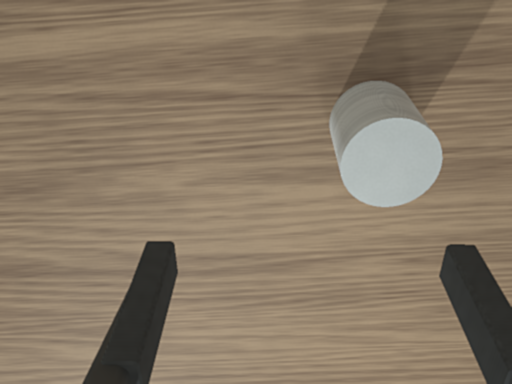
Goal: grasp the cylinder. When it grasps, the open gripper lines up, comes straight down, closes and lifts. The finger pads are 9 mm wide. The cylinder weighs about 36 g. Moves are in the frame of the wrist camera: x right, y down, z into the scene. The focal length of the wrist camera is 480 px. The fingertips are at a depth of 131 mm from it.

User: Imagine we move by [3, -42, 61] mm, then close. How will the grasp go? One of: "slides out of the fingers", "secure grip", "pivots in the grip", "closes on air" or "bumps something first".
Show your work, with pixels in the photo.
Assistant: Open fingertips: [210, 132] and [390, 133]
Their height above the table: 16 mm
Way in: a finger hits the cylinder at [407, 147].
Answer: bumps something first

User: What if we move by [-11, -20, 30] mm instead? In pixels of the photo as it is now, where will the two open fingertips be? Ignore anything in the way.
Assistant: [159, 186] and [374, 187]

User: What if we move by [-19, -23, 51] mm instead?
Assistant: [147, 179] and [337, 181]

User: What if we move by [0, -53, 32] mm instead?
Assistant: [192, 90] and [405, 90]
